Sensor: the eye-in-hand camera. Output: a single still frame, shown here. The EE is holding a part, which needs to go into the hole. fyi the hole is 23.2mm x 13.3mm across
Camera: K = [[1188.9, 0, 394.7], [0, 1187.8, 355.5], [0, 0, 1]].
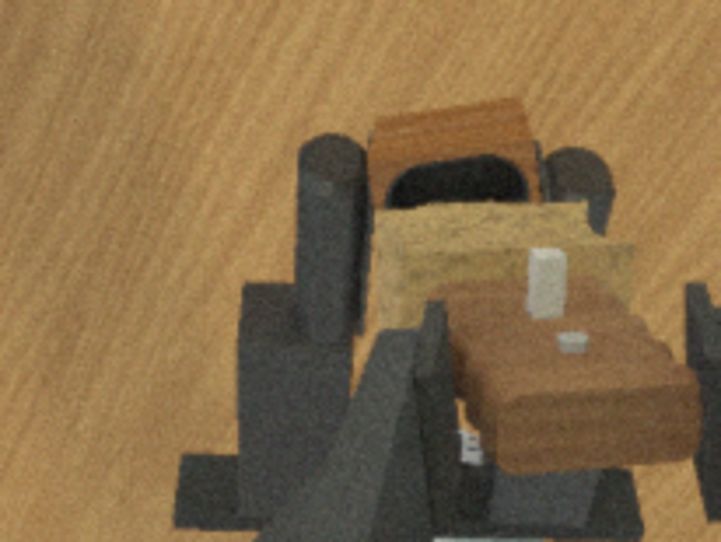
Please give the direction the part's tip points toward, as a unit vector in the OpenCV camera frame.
[-0.16, -0.38, 0.91]
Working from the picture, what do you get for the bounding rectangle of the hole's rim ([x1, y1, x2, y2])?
[389, 159, 525, 243]
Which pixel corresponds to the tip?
[459, 236]
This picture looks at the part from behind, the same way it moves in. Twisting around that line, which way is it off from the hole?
Clockwise.
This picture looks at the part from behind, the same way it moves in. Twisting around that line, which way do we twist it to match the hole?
Counterclockwise.
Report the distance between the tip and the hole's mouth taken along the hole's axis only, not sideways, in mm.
10
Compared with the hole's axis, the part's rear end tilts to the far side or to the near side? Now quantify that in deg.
1° to the near side
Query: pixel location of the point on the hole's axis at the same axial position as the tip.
[457, 219]
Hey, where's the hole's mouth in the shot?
[457, 202]
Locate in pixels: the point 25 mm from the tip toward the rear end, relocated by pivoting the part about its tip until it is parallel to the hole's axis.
[462, 291]
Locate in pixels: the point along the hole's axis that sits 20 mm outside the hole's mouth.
[458, 240]
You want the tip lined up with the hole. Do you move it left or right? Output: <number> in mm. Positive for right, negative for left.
0
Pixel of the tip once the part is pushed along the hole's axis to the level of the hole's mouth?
[458, 217]
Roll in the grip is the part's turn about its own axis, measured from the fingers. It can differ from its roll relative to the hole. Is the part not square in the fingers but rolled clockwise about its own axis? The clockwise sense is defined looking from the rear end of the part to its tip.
yes
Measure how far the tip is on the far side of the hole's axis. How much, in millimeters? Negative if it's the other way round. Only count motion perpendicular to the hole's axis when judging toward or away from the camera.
3
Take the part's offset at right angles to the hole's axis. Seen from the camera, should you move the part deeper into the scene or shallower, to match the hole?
Shallower
